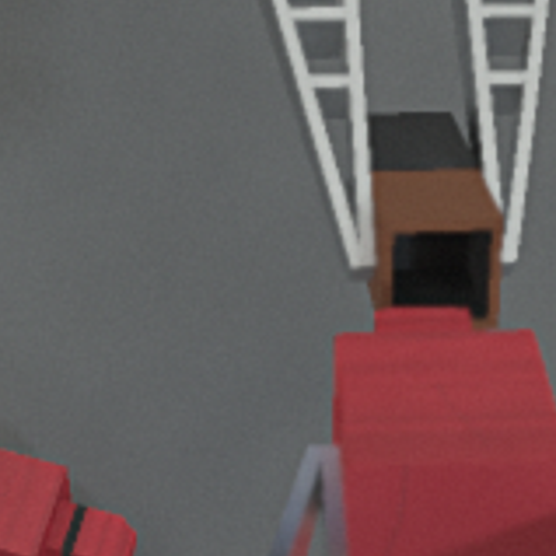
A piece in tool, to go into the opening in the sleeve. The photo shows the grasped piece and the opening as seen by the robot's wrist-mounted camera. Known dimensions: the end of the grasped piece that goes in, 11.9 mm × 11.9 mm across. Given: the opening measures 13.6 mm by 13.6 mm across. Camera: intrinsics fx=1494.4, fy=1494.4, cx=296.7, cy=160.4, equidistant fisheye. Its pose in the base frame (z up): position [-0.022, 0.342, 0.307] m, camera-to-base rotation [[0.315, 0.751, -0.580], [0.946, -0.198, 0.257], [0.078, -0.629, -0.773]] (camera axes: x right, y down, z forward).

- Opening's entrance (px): [441, 276]
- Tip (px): [416, 334]
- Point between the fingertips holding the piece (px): [441, 464]
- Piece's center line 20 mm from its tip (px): [432, 424]
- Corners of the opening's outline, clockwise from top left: [392, 232], [492, 229], [488, 319], [390, 323]
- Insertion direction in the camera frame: [-0.06, -0.35, 0.94]
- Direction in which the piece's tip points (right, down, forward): [-0.03, -0.44, 0.90]
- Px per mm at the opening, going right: 7.4
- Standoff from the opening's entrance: 10.2 mm
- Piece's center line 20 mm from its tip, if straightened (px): [439, 410]
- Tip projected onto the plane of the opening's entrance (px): [406, 300]
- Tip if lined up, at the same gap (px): [453, 309]
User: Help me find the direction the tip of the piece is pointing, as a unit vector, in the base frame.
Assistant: [-0.86, 0.29, -0.42]
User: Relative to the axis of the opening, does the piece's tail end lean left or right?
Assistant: Left
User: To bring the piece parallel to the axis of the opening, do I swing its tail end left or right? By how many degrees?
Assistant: 3.8 degrees right
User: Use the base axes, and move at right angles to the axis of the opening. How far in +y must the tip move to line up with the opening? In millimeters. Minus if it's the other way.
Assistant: 4.9
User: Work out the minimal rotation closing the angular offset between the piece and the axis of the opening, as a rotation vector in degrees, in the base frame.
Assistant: [-3, -5, 2]
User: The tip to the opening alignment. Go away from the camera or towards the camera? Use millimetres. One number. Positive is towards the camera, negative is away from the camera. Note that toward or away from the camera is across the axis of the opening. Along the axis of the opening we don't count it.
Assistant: 1.7
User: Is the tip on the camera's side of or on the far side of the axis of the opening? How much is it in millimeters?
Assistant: 1.7 mm to the far side
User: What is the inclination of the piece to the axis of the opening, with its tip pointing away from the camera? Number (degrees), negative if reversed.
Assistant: -4.8
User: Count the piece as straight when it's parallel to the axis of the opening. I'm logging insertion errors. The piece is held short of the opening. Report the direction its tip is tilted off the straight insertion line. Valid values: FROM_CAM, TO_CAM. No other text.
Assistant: TO_CAM
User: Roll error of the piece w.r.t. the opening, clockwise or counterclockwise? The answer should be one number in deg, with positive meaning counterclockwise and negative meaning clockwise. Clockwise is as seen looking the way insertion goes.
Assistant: 0.0
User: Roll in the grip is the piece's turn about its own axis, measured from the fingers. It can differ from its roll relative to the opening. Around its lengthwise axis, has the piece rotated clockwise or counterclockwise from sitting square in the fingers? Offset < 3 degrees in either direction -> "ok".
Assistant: ok
